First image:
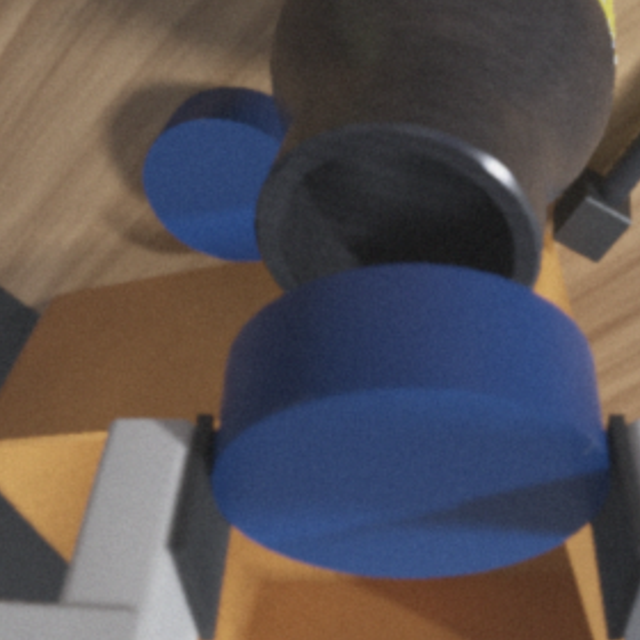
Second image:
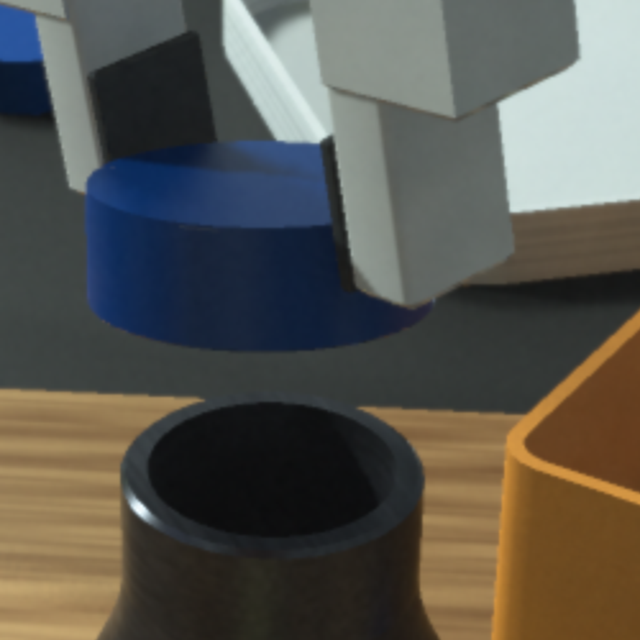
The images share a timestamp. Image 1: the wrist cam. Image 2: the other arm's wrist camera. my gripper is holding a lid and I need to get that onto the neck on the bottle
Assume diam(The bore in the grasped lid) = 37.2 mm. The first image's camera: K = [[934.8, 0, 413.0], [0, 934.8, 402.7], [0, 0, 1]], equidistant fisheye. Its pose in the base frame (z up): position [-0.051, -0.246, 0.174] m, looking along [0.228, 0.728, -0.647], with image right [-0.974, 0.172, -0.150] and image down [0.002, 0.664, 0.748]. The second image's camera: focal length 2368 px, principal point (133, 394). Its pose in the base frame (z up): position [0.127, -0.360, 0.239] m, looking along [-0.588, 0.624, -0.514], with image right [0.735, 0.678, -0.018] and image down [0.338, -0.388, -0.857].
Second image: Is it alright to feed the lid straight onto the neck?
Not yet. Tilt the lid's tail end 12° toward the camera, pivoting on its leading end. Move the lid 1.6 mm right and 5.1 mm toward the camera. Then push it straight on.
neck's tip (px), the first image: (394, 250)
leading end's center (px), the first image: (410, 385)
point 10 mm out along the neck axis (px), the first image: (380, 305)
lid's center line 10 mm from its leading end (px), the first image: (410, 465)
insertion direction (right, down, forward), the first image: [0.15, -0.75, 0.65]
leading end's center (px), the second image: (260, 299)
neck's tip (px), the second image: (271, 466)
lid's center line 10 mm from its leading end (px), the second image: (260, 215)
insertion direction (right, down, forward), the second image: [0.02, 0.86, 0.51]
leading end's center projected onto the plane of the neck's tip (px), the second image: (258, 443)
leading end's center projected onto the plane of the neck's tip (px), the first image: (434, 267)
